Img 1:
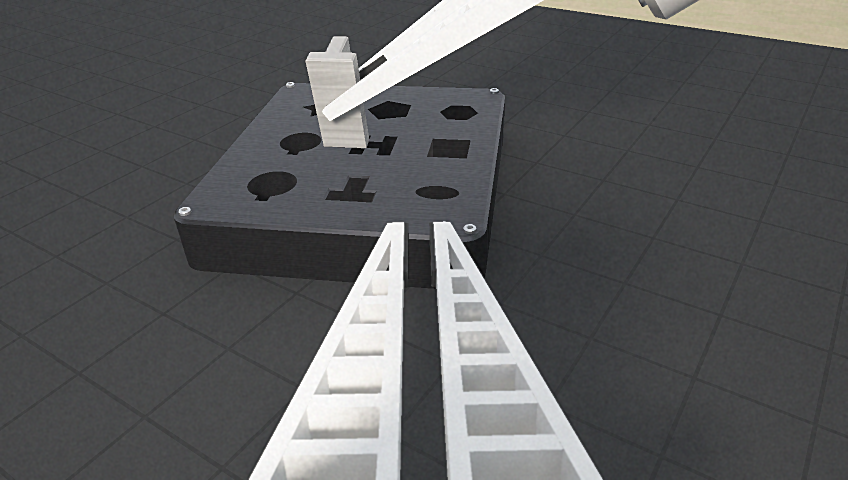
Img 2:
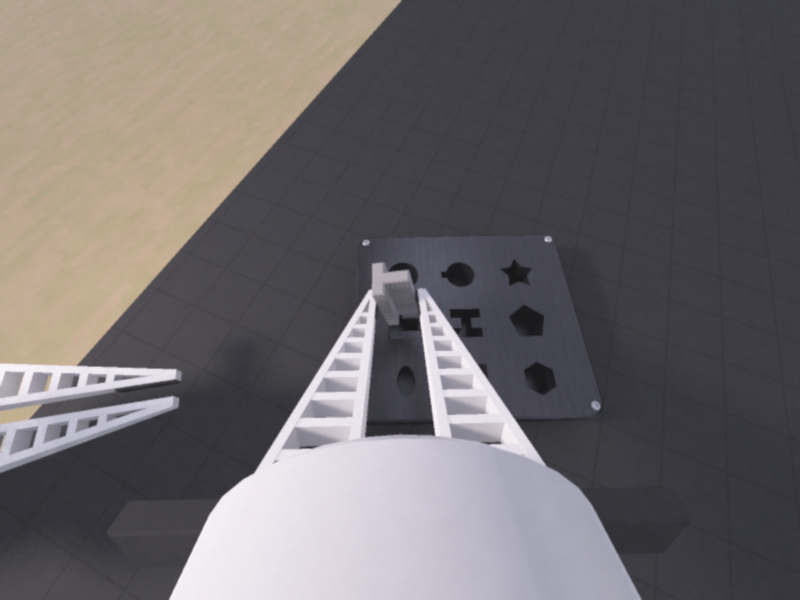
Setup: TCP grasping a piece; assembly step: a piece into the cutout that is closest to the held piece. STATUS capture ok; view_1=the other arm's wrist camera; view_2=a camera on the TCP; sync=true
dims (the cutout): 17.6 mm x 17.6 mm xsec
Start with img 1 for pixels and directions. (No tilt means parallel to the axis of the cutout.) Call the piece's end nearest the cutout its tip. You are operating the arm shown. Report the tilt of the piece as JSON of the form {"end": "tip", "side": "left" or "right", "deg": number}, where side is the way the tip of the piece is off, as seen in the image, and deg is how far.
{"end": "tip", "side": "right", "deg": 3}
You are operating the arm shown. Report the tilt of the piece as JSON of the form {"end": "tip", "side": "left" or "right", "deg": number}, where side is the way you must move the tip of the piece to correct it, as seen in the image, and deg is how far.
{"end": "tip", "side": "left", "deg": 3}
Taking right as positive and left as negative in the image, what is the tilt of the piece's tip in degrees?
3°
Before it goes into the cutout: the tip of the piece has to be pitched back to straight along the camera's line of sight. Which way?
Toward the lens
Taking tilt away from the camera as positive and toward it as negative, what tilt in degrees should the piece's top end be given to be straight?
+9°
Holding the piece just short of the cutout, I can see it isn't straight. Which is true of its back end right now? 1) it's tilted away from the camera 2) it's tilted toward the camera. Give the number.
2
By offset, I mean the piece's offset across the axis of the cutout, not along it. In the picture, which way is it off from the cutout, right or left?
right
